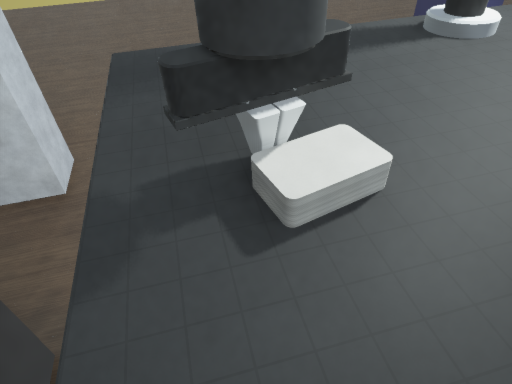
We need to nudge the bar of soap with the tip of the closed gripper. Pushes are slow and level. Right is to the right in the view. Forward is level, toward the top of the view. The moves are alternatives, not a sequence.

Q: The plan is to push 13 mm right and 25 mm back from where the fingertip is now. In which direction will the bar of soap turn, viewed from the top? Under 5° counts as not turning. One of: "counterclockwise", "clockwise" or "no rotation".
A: counterclockwise

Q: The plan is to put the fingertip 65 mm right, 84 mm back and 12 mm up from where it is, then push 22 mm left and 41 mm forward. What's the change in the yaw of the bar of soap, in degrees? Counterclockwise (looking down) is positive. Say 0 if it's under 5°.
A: 0

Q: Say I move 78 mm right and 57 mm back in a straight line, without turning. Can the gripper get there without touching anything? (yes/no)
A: no

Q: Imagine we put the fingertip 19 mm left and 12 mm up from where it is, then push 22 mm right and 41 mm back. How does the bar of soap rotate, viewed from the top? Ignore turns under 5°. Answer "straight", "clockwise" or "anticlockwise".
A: anticlockwise

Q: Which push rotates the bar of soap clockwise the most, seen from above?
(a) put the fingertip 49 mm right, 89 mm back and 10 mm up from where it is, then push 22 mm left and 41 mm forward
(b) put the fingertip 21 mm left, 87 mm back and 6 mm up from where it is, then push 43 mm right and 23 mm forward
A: (a)

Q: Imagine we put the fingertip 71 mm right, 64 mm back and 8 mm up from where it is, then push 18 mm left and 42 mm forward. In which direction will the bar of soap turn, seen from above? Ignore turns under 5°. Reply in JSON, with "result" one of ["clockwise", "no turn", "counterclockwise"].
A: {"result": "counterclockwise"}

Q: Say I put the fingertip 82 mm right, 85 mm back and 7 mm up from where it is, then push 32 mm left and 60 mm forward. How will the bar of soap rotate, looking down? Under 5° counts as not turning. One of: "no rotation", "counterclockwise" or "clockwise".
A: counterclockwise

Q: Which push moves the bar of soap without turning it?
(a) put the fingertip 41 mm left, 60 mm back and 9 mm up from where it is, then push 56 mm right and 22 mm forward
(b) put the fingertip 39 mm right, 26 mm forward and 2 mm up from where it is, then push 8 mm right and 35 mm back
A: (a)
